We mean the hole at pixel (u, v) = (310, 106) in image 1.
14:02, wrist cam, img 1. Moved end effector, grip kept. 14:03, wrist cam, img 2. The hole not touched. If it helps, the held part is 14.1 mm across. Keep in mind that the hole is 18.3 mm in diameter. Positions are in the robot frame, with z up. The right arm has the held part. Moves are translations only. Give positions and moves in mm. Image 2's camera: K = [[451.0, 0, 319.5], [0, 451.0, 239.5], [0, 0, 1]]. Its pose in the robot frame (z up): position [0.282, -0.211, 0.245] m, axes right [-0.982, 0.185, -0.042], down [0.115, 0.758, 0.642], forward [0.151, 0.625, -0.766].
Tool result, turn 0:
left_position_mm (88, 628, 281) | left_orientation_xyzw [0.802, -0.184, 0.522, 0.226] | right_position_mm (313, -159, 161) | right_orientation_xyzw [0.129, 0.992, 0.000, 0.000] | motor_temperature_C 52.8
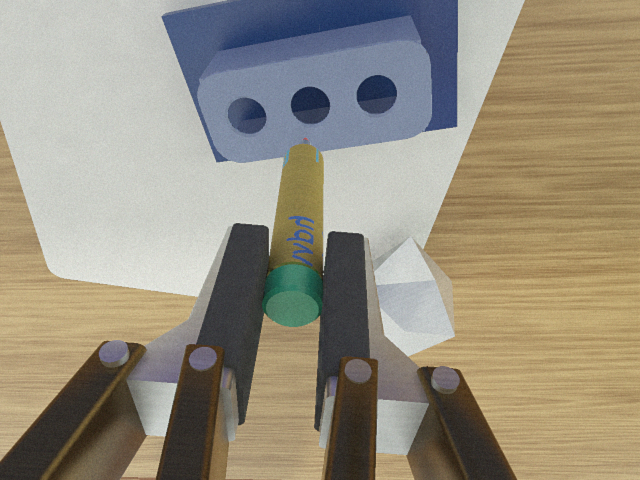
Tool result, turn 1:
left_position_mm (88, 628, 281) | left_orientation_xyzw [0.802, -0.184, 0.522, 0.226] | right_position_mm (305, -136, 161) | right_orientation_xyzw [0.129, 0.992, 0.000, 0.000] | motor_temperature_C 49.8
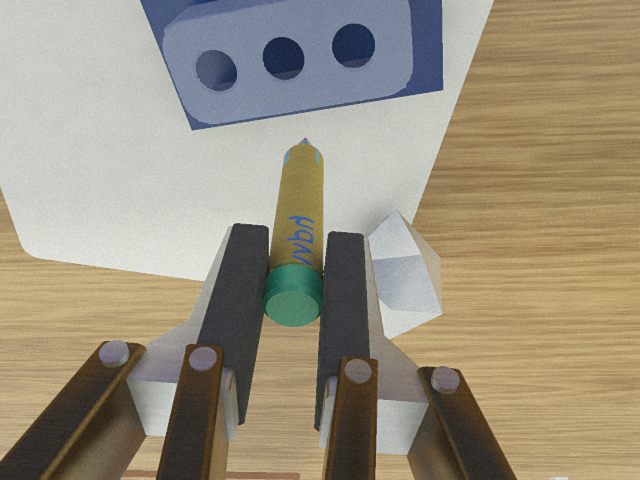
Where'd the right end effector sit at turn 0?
(313, -159, 161)

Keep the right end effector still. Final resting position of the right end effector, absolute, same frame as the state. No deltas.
(305, -136, 161)
